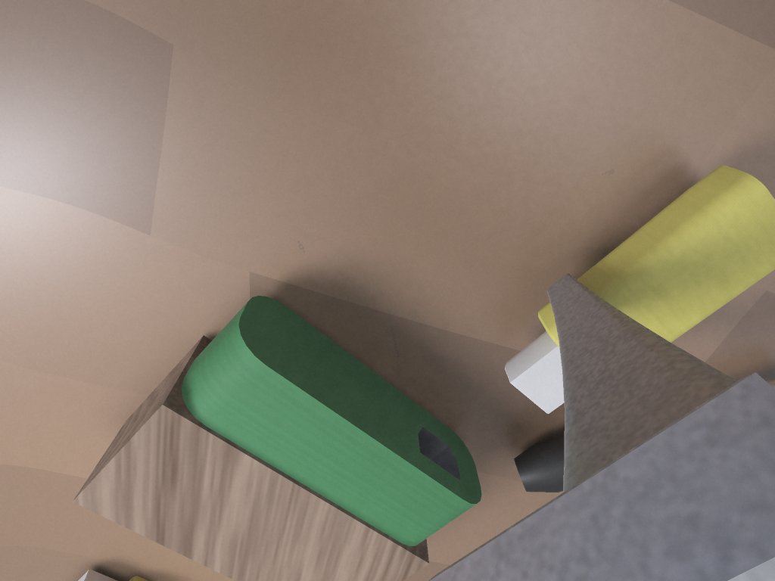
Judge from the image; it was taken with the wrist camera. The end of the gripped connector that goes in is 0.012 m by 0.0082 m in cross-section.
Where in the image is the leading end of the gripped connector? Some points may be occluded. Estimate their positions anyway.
(523, 386)
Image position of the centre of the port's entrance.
(438, 451)
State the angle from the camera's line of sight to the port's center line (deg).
64.1°
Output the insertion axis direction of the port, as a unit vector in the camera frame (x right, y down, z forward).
[-0.69, 0.65, 0.32]
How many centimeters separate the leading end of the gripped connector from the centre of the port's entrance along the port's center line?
2.46 cm
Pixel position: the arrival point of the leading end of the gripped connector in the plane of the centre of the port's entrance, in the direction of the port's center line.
(438, 451)
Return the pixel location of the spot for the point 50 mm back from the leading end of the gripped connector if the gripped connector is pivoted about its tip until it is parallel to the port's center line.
(745, 216)
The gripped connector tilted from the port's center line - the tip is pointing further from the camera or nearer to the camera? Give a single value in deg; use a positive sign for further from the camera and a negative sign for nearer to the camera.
0.6
